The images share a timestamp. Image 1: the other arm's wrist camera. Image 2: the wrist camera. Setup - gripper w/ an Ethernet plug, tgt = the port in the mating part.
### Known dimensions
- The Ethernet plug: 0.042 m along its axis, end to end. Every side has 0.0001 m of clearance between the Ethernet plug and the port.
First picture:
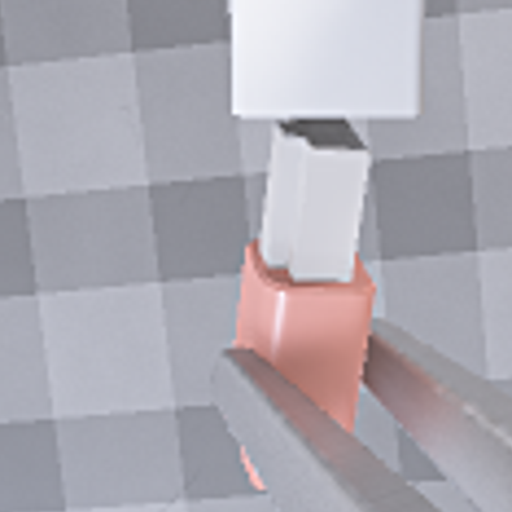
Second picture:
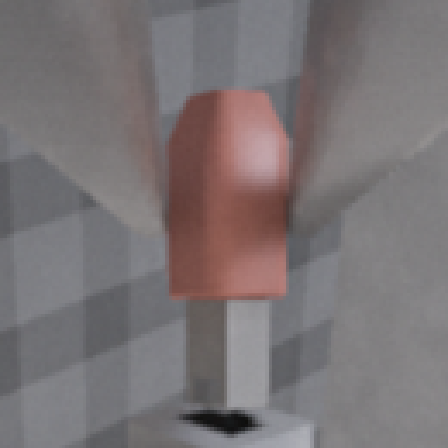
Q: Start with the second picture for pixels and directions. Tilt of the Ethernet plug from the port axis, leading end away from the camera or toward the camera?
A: toward
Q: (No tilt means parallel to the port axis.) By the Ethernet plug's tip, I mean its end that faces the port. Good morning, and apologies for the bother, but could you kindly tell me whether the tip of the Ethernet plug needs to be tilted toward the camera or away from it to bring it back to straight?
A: Away
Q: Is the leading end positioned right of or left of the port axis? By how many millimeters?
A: right, 1 mm
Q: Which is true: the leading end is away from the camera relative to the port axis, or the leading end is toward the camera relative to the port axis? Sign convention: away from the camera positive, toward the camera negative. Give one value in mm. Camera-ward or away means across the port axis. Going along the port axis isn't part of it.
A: -1
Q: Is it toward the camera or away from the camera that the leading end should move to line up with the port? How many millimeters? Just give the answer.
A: away, 1 mm
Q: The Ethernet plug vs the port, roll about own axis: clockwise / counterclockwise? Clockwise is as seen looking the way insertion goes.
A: clockwise
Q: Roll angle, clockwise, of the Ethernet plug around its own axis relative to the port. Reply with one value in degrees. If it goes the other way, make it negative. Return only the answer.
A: 13
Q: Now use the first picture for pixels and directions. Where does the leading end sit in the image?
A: (329, 131)
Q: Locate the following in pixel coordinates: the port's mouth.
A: (328, 103)
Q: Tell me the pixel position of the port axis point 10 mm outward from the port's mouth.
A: (328, 197)
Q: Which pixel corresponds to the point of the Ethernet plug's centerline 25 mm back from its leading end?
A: (299, 343)
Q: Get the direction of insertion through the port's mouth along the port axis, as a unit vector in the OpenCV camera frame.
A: [0.00, -0.94, -0.34]
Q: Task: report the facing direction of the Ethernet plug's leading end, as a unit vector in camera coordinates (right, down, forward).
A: [0.14, -0.87, -0.48]
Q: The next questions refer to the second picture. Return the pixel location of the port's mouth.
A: (219, 421)
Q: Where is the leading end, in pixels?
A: (226, 405)
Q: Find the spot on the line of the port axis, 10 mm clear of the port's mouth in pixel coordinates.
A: (220, 353)
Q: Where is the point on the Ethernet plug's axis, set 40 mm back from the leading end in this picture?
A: (225, 108)
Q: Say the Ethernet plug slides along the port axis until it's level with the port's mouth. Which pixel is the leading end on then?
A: (226, 424)
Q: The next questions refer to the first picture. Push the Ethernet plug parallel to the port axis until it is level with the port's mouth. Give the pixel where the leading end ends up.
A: (329, 105)
